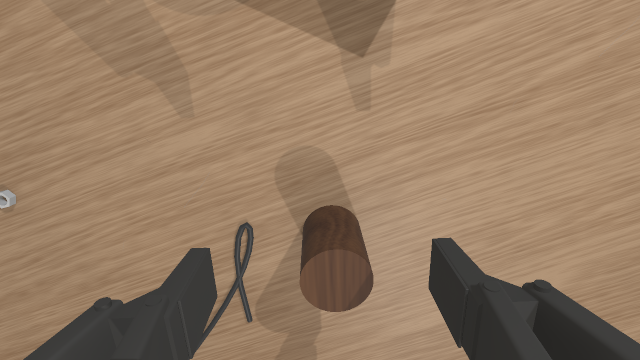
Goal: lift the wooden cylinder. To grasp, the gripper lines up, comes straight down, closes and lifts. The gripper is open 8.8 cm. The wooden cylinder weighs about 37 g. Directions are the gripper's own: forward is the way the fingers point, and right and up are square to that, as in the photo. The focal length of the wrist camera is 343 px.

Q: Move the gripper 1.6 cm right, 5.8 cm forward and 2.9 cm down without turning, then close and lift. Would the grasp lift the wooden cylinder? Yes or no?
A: Yes

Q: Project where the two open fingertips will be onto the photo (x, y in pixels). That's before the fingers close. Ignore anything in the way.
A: [274, 255] and [421, 249]

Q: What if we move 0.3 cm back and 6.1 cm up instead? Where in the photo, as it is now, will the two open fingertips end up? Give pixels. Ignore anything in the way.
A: [186, 125] and [445, 115]

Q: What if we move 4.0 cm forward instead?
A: [235, 226] and [405, 220]
